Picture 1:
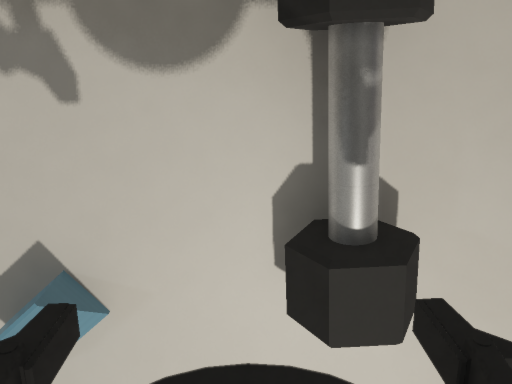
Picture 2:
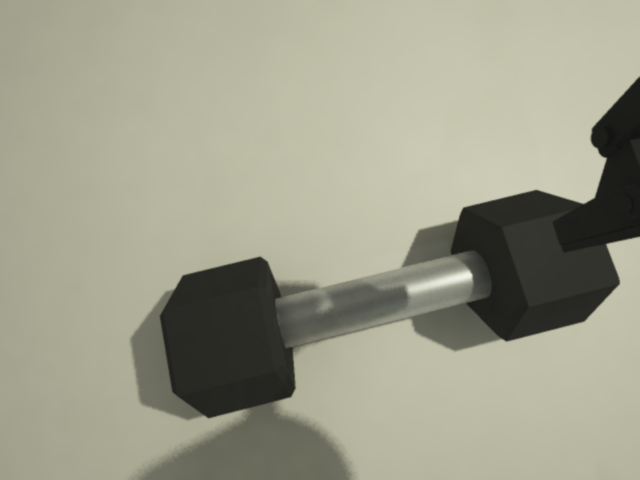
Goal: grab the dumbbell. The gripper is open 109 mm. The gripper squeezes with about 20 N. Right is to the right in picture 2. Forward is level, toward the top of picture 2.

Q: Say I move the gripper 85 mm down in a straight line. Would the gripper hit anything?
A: Yes
